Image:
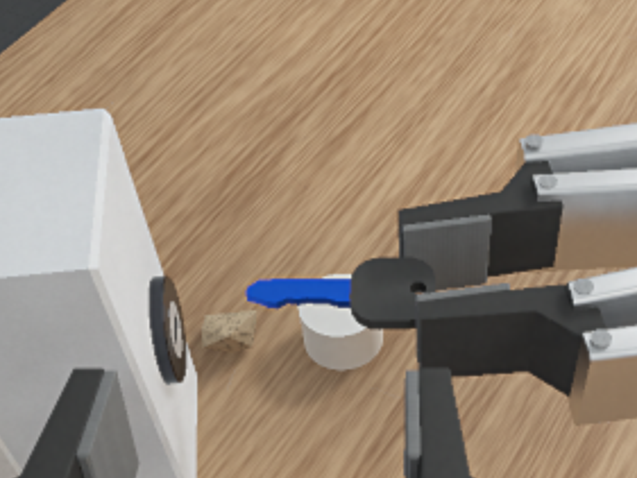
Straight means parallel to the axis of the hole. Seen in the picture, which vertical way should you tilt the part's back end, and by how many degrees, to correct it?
Up, 5.2°
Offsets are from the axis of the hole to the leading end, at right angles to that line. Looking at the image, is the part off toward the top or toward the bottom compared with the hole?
It's off toward the top of the image.
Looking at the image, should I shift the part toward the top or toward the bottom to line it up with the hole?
Shift it toward the bottom of the image.
